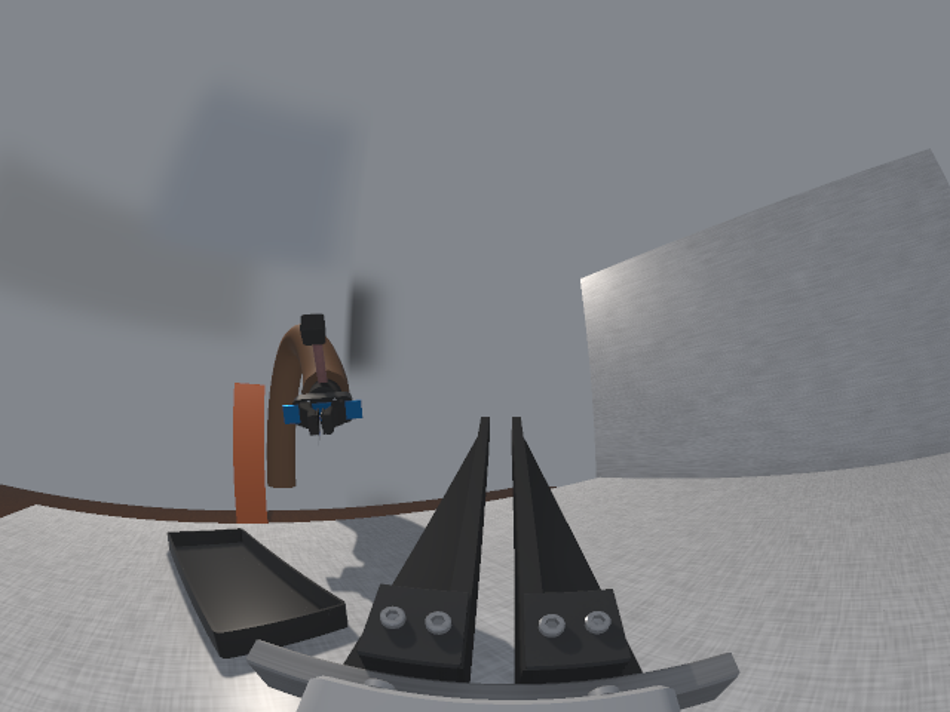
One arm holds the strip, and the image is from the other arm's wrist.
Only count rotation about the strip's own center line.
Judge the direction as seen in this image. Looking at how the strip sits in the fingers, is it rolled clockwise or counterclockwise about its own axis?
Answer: Clockwise

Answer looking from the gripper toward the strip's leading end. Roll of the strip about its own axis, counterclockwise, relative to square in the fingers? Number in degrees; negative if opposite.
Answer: 10

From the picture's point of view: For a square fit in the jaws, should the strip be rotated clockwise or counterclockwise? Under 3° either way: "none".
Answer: Counterclockwise

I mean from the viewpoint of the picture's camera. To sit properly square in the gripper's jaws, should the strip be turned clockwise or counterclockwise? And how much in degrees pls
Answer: Counterclockwise, 10°
